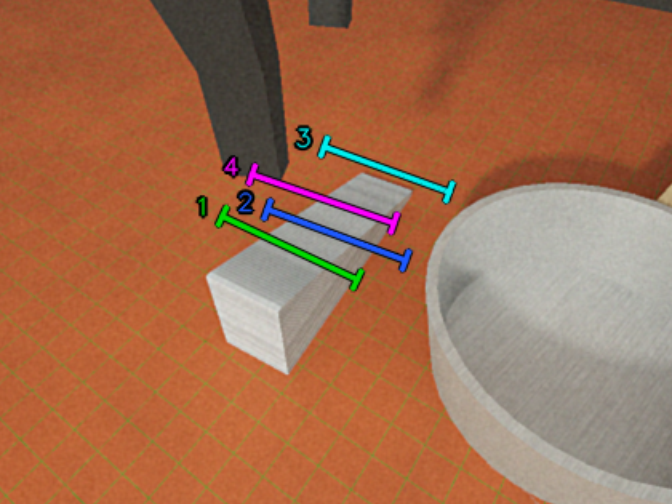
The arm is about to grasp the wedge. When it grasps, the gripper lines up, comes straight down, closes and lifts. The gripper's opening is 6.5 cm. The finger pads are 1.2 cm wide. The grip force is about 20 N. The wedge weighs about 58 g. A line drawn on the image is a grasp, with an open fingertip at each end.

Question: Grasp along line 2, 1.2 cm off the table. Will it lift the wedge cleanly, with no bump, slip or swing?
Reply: Yes.
